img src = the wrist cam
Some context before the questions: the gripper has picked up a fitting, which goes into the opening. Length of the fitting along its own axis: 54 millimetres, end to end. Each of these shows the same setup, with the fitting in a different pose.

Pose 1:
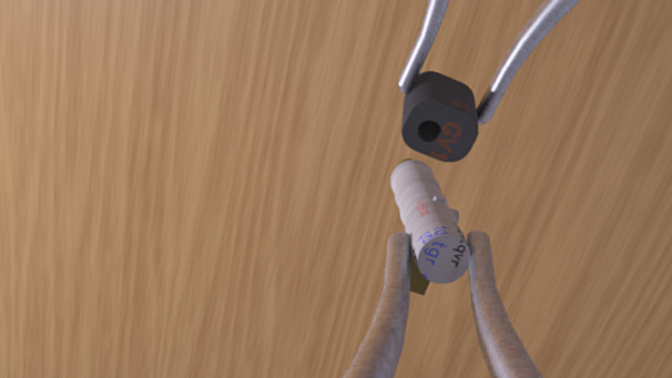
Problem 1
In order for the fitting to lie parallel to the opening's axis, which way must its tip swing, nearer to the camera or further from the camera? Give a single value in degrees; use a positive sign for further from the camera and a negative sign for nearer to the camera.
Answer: -11
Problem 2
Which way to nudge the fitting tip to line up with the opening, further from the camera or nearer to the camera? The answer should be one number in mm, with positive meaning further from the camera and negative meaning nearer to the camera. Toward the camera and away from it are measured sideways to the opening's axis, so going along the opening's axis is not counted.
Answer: -0.3
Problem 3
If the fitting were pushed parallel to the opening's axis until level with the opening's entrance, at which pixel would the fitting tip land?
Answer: (410, 131)

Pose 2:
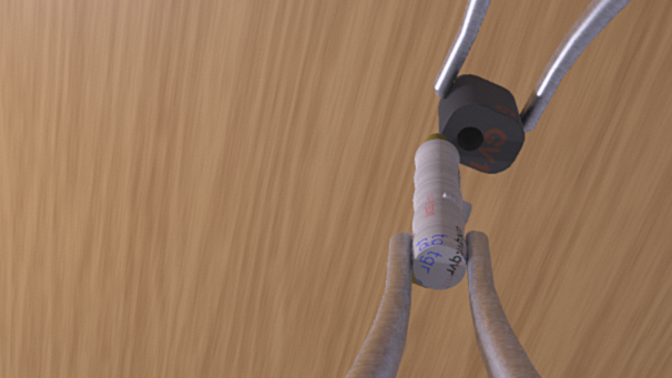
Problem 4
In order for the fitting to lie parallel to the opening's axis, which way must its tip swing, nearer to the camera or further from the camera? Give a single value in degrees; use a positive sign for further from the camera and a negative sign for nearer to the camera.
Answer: 0
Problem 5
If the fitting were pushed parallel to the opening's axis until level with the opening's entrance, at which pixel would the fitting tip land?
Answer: (436, 141)

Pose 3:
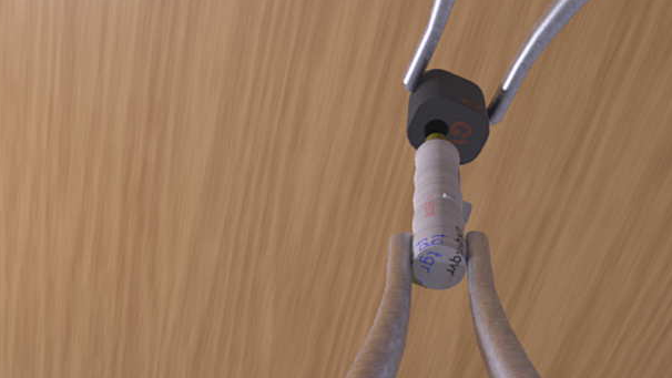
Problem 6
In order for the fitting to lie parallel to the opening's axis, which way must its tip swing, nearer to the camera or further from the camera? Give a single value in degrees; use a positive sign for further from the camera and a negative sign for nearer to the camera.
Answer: 0
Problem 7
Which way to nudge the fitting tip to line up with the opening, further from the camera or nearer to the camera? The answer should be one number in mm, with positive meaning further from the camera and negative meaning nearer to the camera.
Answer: 0.0
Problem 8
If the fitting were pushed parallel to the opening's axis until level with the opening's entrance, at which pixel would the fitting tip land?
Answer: (436, 131)

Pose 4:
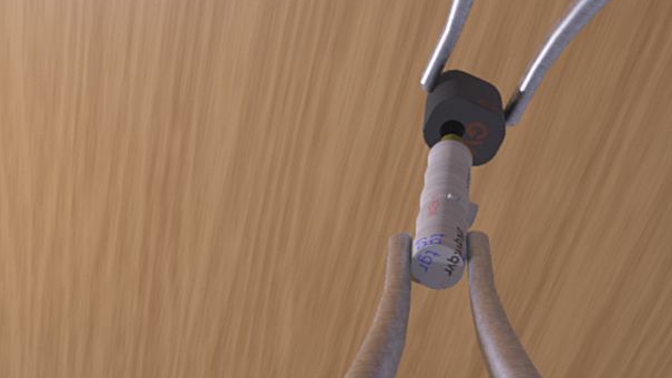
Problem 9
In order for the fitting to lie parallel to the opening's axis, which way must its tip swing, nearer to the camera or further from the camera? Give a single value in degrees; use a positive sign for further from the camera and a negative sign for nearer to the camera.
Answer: 0
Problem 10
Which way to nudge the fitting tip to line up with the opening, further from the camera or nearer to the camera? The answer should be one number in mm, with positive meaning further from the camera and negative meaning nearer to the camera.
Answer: 0.0
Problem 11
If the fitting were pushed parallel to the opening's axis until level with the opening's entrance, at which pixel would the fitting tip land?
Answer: (452, 131)

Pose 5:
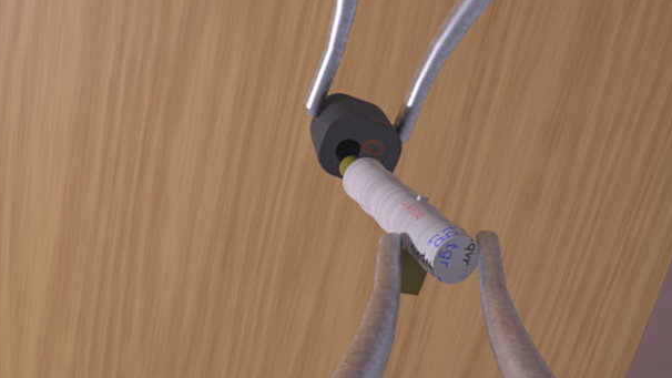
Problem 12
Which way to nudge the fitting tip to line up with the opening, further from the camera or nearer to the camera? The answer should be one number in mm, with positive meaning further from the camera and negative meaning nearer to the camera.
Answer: -2.1
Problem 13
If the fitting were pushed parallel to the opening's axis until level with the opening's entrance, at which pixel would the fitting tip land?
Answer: (347, 160)

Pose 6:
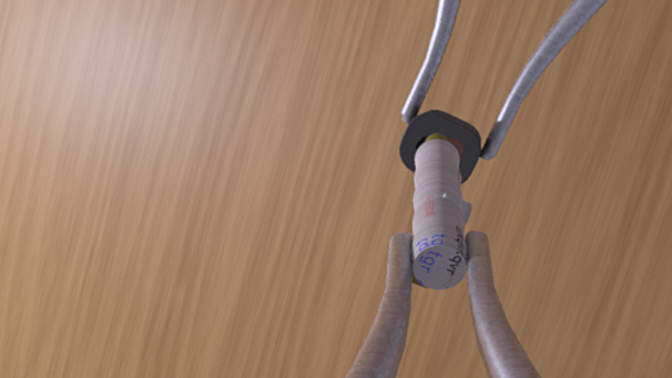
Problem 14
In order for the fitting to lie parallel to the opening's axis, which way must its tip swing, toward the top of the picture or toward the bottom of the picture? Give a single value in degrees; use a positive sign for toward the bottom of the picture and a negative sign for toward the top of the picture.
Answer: 20
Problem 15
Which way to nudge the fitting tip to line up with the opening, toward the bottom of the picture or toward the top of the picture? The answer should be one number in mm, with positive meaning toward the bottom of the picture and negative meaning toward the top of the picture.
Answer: 2.1
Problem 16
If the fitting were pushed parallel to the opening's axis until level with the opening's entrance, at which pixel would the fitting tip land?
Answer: (439, 140)

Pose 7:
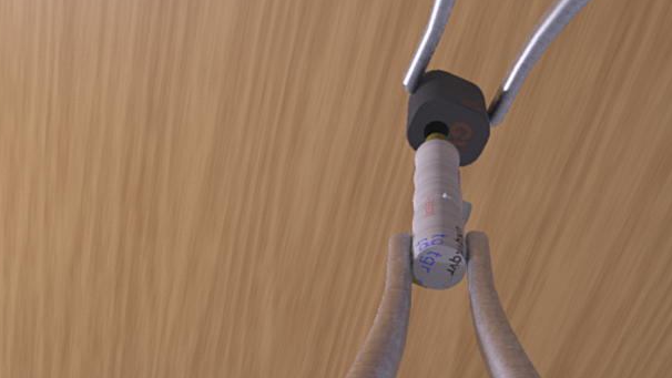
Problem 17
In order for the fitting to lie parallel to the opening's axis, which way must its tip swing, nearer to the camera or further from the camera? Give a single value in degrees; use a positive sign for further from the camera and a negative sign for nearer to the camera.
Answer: 0
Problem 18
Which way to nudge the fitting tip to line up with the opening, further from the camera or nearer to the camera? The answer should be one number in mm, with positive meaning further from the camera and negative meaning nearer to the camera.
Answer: -0.4
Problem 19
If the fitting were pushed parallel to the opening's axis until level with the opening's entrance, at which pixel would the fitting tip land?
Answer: (436, 134)

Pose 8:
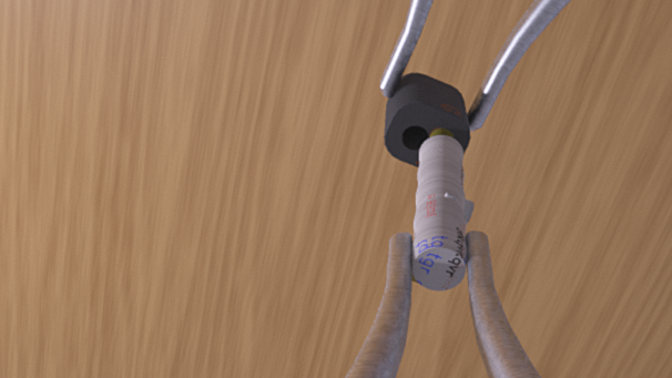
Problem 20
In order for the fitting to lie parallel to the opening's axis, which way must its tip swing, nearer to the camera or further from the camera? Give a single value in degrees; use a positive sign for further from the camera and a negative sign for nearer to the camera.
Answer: 2
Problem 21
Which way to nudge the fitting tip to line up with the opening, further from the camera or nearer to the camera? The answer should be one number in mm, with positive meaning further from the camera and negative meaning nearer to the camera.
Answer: -0.4
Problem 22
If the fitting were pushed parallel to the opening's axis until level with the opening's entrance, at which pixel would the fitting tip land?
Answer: (441, 138)
